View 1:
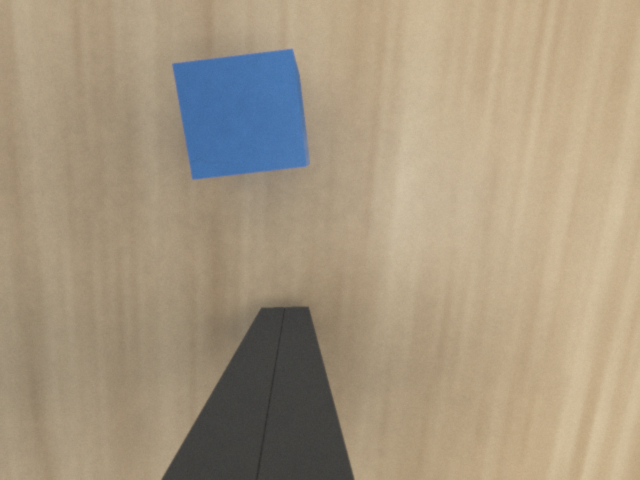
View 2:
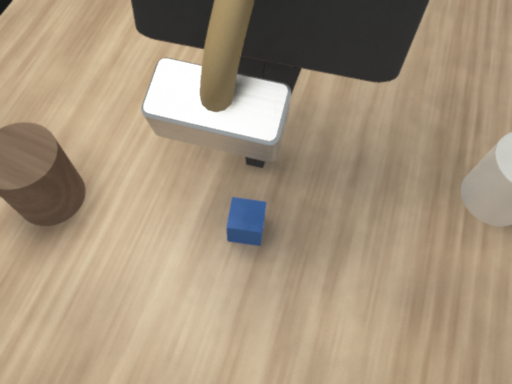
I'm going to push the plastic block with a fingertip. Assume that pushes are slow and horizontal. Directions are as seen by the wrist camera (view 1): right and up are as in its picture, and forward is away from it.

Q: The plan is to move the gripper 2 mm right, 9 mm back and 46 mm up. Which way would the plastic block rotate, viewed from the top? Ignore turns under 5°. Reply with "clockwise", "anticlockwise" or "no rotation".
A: anticlockwise

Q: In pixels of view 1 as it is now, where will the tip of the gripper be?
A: (290, 141)

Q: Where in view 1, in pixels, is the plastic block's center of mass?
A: (251, 121)

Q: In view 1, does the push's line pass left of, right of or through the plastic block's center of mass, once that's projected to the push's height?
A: Right of it

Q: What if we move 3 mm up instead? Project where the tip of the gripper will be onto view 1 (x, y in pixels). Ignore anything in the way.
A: (287, 320)
